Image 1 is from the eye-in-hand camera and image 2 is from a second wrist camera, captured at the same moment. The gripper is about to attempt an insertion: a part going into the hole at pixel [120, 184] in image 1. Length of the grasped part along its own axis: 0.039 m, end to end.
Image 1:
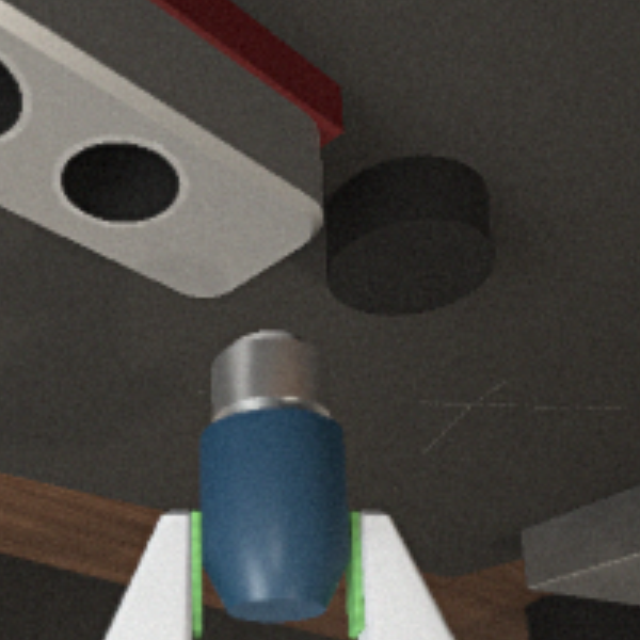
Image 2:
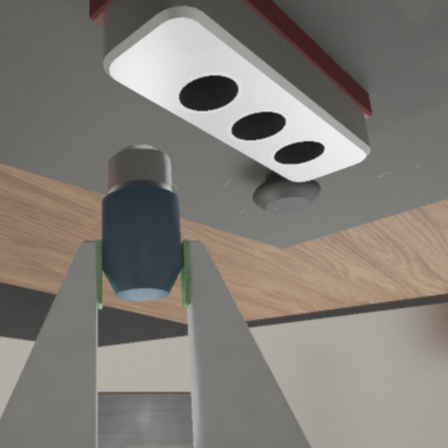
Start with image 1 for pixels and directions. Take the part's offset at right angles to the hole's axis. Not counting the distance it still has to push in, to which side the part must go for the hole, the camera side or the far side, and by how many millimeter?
To the camera side, 6.5 mm.
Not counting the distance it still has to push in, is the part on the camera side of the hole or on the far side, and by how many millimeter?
On the far side, 6.5 mm.
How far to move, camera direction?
6.5 mm toward the camera.
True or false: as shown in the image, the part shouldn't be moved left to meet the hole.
False
